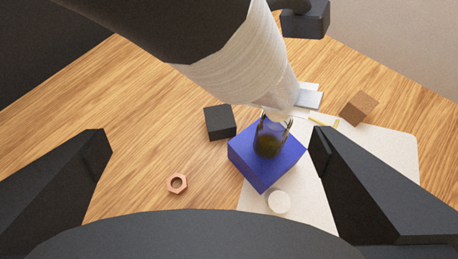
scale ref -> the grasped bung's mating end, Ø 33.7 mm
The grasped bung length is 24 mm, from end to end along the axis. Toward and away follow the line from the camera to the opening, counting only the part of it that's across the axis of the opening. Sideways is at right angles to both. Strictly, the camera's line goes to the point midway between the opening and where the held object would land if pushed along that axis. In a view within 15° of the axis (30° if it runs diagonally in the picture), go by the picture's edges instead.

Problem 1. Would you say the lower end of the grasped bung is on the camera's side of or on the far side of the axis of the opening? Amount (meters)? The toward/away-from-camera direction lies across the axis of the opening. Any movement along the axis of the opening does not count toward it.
Camera's side, 0.0010 m

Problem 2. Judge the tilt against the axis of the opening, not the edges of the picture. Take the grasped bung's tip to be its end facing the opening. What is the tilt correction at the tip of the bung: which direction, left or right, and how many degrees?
Left, 19°

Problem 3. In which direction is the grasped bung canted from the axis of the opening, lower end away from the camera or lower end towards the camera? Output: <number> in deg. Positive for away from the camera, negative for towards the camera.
-2
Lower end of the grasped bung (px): (279, 112)
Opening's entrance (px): (277, 118)
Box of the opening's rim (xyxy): [263, 106, 290, 130]
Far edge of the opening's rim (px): (281, 107)
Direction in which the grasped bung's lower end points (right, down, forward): [0.29, 0.57, 0.77]
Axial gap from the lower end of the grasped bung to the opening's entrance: 0.0148 m
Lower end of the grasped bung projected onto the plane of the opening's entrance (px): (276, 118)
